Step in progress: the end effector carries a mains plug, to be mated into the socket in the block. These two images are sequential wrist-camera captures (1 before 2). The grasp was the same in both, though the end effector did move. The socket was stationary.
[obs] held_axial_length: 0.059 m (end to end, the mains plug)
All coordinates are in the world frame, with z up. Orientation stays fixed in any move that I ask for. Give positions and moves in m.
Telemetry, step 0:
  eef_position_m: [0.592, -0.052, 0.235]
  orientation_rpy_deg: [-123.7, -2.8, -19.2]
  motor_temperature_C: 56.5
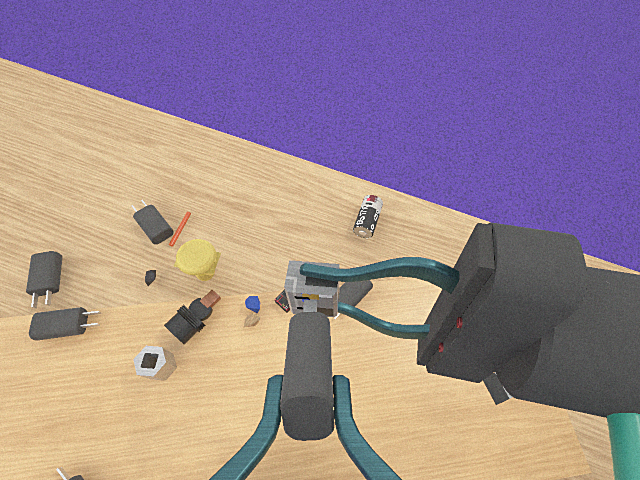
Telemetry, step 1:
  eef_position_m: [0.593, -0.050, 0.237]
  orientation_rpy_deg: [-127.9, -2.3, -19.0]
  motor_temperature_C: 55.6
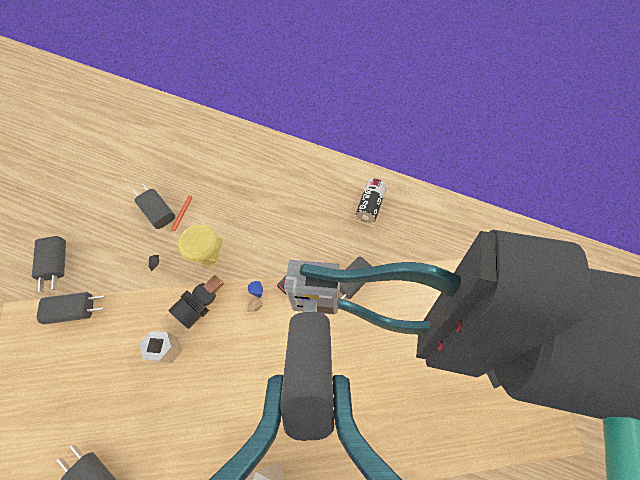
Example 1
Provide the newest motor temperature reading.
55.6 C
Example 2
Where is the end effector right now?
[0.593, -0.050, 0.237]
